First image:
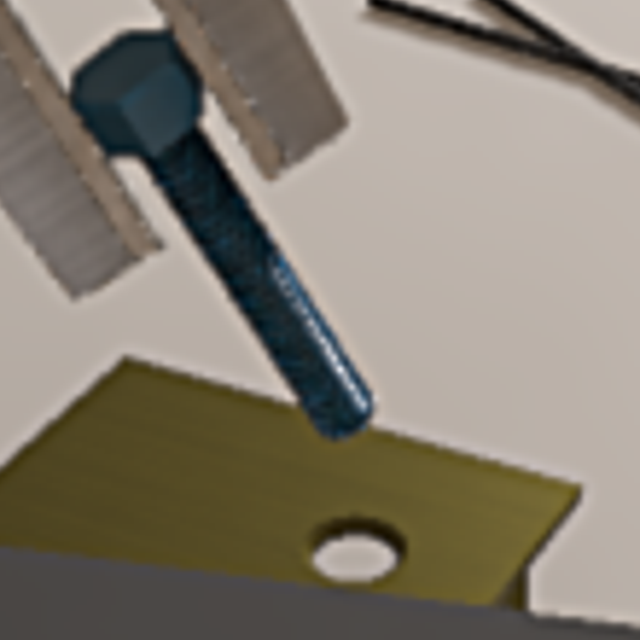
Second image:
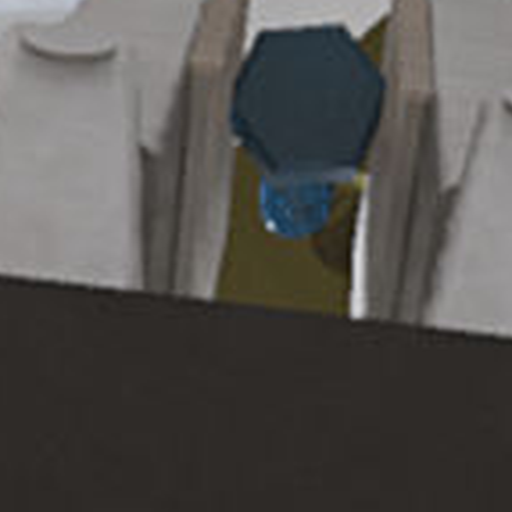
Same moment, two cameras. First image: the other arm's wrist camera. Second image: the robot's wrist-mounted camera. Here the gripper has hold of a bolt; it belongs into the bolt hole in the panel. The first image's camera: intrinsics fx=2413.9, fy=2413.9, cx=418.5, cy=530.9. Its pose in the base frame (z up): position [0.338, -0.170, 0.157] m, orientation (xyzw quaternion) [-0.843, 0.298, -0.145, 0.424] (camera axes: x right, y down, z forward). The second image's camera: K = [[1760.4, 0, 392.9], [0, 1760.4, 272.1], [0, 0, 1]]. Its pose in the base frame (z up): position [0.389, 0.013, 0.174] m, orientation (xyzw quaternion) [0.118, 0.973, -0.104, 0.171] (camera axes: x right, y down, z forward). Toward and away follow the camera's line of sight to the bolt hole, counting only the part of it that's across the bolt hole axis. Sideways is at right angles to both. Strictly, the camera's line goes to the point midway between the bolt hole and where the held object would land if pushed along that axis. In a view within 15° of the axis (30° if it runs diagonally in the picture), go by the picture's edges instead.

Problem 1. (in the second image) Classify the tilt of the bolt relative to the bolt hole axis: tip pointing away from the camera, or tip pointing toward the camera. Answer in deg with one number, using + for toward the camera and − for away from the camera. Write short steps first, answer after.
Tip at (295, 204)
30 mm back along its center line: (304, 130)
If it were straight, that would be at (119, 119)
The difference has a component of 150.3 px toward the camera
At about 12.63 px/mm, that's 150.3 / 12.63 = 11.9 mm
Its back end leans asin(11.9 / 30) = 23° that way, so its tip points away from the camera
Answer: -23
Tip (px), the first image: (347, 417)
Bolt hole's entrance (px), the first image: (354, 547)
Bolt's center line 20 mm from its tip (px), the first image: (242, 254)
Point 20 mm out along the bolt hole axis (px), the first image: (348, 359)
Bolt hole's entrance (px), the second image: (356, 225)
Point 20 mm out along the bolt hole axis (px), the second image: (264, 179)
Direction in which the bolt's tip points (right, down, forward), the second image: [-0.08, 0.13, 0.99]
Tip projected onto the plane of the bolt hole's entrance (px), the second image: (355, 233)
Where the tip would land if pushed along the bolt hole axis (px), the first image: (351, 542)
